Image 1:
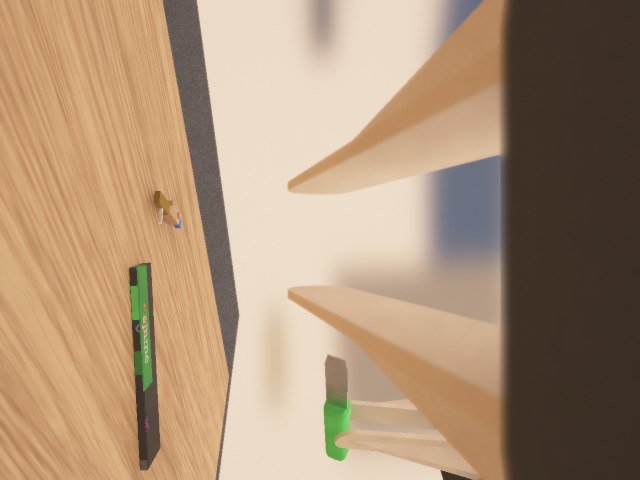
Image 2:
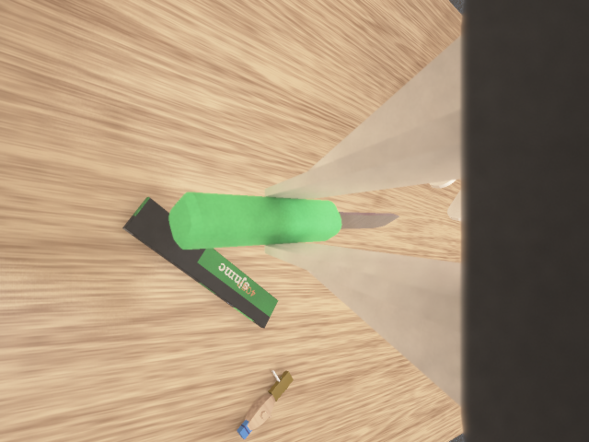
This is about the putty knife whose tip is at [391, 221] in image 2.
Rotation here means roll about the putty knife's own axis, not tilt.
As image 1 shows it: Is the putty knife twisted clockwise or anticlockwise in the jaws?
Clockwise
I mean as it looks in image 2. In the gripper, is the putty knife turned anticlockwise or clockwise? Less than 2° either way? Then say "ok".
Anticlockwise
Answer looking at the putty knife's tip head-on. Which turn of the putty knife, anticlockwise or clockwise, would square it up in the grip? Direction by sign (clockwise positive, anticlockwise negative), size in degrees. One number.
-28.2
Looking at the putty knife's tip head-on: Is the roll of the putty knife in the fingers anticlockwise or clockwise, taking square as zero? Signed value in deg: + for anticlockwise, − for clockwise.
-28.2
